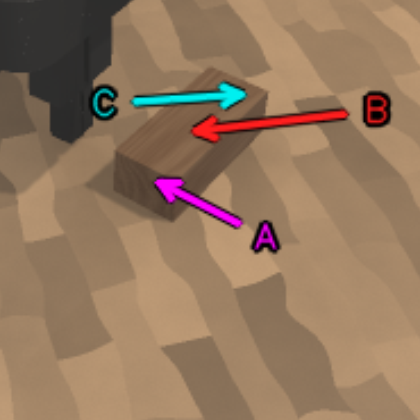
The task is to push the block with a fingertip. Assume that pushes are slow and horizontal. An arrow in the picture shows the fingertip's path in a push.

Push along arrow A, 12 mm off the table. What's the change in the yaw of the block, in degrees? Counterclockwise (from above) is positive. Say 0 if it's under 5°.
-21
